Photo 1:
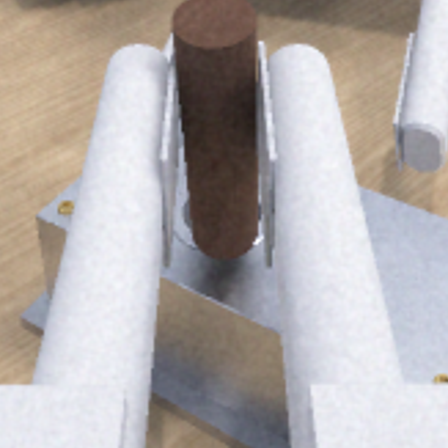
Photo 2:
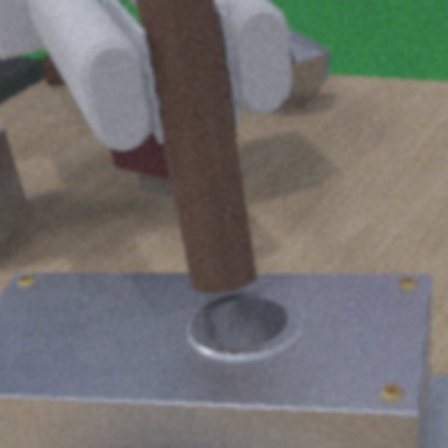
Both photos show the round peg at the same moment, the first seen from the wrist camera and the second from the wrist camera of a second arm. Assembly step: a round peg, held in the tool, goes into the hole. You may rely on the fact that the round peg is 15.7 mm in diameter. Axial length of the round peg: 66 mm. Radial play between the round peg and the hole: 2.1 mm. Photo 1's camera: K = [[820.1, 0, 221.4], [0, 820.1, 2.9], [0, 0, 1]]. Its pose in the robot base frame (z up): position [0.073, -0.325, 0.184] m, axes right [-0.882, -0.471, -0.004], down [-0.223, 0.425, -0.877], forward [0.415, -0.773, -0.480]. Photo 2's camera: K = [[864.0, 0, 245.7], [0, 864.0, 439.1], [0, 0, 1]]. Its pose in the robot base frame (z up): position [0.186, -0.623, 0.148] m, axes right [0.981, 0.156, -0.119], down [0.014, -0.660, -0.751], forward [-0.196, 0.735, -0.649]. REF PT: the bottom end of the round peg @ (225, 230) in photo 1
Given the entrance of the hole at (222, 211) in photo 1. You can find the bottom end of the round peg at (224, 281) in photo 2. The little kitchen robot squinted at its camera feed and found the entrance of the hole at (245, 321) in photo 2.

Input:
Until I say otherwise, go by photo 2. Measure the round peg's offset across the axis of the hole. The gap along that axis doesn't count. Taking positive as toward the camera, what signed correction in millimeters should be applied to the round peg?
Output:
+11.0 mm
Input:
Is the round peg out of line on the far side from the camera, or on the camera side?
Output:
On the far side from the camera, 11.0 mm.
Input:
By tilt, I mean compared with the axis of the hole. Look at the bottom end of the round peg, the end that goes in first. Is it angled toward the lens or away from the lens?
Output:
toward
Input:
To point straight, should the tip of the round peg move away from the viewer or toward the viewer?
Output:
away
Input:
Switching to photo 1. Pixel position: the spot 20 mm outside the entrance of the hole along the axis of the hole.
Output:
(221, 148)
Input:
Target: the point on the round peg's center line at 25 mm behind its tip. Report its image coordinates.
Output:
(221, 162)
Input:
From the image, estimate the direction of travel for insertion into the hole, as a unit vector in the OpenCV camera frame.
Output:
[0.00, 0.88, 0.48]
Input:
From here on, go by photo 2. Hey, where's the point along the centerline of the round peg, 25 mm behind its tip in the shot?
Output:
(205, 172)
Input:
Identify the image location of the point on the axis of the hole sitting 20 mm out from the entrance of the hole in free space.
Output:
(234, 242)
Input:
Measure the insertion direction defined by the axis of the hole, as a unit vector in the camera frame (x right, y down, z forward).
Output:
[0.12, 0.75, 0.65]
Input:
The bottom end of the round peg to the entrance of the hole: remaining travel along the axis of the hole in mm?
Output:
4.8 mm
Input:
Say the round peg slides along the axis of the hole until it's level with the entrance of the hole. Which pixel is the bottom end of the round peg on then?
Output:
(226, 298)
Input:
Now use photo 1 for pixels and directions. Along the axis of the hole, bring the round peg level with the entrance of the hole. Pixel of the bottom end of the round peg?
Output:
(225, 245)
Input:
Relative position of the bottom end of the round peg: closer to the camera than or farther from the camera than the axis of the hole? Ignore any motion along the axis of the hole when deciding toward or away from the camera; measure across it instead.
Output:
Closer
